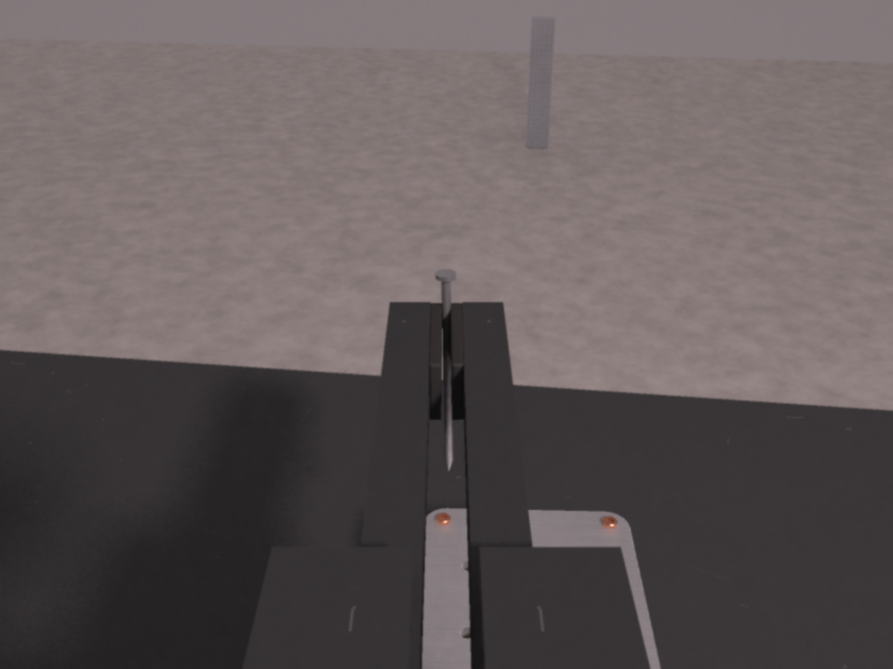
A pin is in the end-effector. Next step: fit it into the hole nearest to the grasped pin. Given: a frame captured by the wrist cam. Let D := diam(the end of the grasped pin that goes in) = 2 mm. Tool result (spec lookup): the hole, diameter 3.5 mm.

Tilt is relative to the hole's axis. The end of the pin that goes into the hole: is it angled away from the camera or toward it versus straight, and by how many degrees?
Toward the camera, 2°
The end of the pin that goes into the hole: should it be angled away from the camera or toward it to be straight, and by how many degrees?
Away from the camera, 2°
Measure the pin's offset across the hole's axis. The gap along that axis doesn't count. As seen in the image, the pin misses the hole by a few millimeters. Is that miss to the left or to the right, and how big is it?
To the left, 5 mm
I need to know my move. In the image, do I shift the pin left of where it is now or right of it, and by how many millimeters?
Right of it, 5 mm
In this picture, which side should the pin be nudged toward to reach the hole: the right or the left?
It should be nudged toward the right.
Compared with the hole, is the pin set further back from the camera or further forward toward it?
Further forward
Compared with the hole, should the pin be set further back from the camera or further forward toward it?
Further back
